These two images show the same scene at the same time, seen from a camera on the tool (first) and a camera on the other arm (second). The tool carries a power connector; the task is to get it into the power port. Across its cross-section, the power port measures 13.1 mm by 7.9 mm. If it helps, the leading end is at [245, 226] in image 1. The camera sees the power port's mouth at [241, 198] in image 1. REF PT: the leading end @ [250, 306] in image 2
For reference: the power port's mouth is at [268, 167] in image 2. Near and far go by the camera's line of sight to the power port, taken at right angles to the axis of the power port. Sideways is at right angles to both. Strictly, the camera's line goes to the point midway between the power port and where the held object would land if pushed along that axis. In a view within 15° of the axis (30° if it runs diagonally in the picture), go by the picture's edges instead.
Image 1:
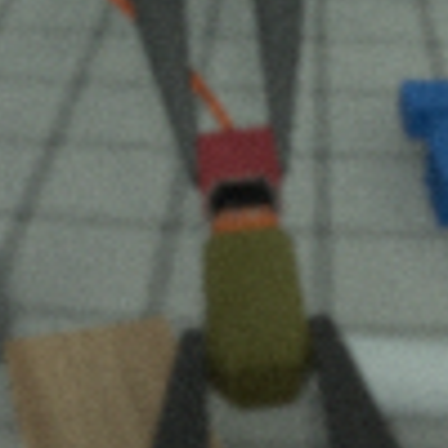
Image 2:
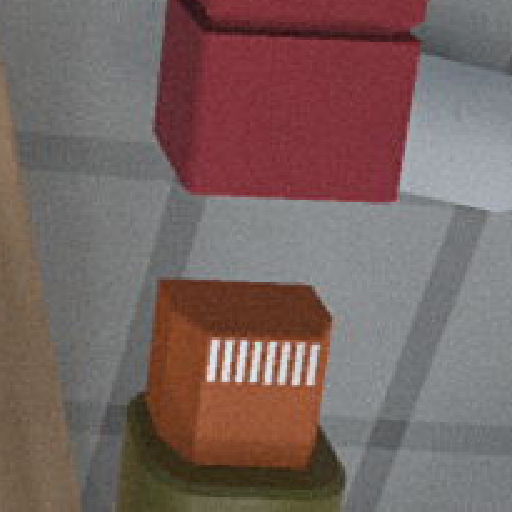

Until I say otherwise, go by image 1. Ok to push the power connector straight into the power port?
Yes. It's lined up and straight, so push it straight in.
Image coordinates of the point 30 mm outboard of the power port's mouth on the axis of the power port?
[250, 275]
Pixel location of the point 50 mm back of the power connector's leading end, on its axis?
[262, 383]
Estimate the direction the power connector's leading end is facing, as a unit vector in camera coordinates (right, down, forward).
[0.01, -0.25, 0.97]
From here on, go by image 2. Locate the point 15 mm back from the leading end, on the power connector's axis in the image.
[228, 471]
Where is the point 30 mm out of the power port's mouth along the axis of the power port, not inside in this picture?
[224, 503]
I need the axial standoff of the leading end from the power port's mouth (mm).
12 mm
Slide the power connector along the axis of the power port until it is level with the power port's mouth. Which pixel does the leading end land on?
[268, 167]
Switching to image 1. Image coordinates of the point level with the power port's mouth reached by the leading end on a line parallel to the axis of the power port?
[241, 198]
